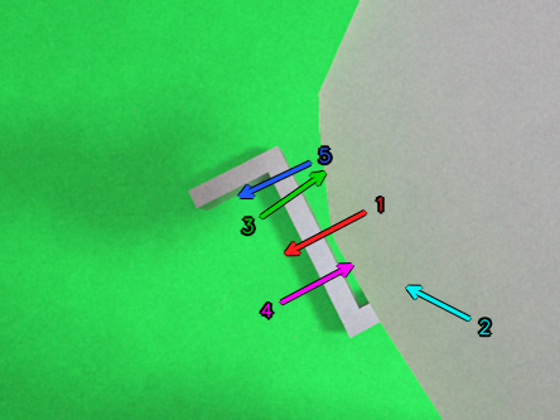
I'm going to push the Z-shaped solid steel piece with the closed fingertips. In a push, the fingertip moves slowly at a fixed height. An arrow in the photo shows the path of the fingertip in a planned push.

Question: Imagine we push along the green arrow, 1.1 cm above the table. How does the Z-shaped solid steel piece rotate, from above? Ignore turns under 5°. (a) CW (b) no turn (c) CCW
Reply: a
